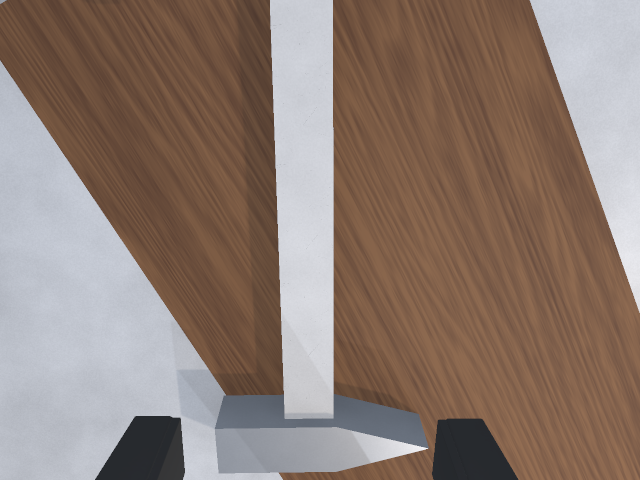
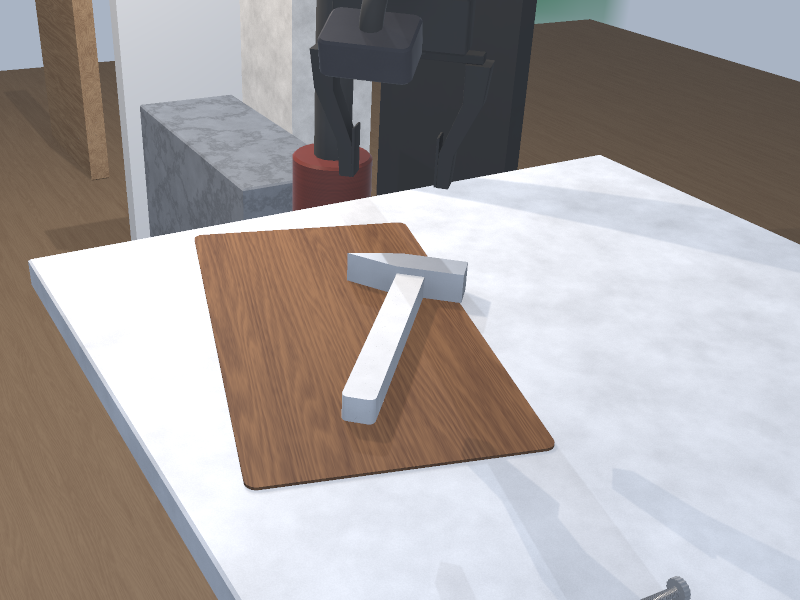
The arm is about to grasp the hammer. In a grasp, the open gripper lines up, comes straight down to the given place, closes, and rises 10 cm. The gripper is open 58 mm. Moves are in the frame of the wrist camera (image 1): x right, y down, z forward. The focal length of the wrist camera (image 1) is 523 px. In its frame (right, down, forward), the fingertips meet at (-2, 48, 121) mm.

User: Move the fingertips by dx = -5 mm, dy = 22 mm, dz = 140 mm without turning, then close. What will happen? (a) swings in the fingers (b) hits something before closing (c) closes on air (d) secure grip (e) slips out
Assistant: d

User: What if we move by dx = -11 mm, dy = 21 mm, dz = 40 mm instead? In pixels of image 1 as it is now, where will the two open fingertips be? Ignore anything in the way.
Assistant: (181, 461) and (369, 462)

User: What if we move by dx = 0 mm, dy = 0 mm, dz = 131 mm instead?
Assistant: (254, 338) and (375, 339)
